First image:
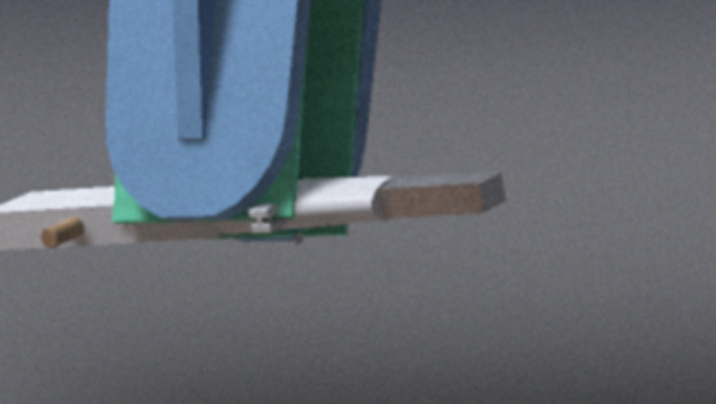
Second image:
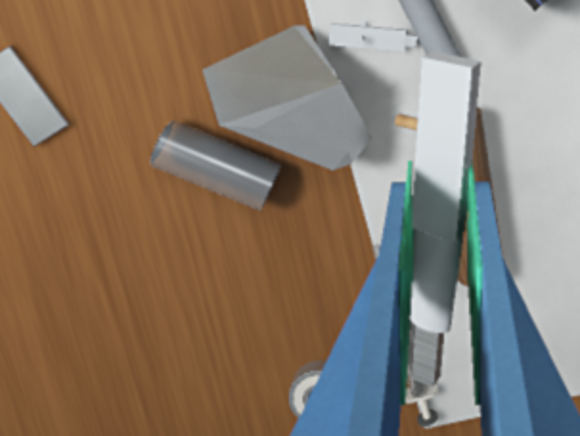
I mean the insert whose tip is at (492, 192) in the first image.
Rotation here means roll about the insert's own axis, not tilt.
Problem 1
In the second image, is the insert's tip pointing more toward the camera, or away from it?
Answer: away
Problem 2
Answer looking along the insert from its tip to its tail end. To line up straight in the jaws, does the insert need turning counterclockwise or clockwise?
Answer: clockwise
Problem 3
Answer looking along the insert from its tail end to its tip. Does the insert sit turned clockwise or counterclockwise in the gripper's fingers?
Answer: clockwise
